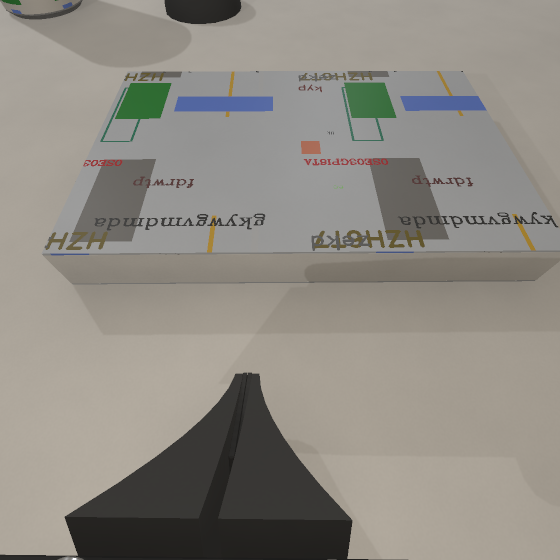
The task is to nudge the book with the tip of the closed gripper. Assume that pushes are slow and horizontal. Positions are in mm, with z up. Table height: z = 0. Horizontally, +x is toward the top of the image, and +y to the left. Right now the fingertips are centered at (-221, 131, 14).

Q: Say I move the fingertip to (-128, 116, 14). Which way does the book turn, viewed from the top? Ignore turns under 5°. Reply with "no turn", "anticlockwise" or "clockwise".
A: no turn

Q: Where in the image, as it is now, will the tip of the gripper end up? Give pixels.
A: (291, 180)
